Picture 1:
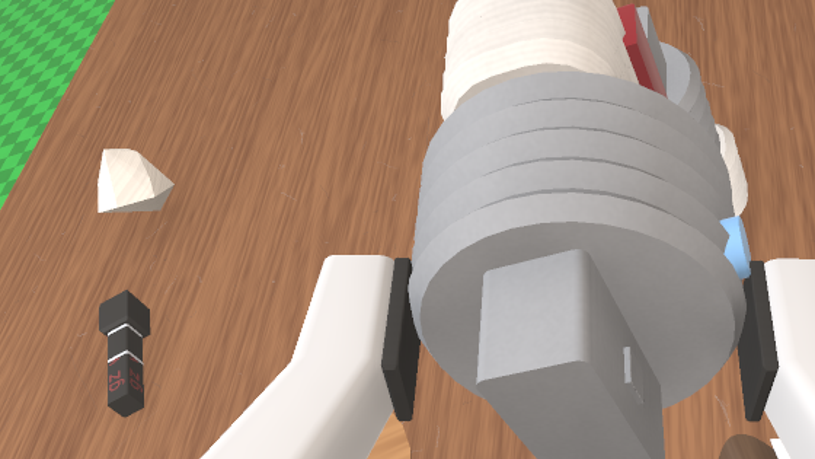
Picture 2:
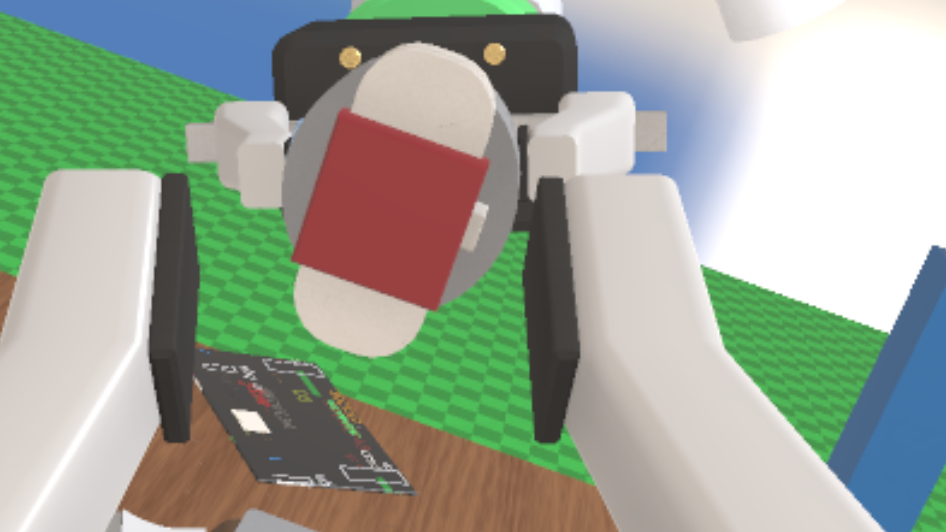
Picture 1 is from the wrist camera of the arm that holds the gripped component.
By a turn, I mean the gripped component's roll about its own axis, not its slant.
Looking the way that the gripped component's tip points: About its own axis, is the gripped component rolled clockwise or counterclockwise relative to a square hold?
Counterclockwise
